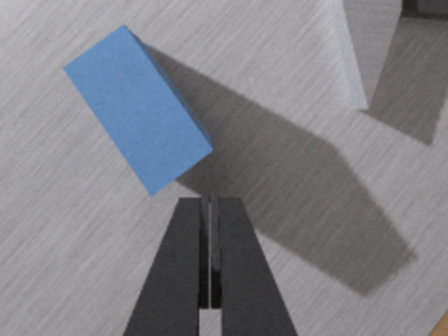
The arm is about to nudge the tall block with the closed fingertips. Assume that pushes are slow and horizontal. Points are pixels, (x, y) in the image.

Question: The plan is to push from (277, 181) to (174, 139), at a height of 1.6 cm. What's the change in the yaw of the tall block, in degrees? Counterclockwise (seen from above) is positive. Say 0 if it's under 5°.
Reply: -12
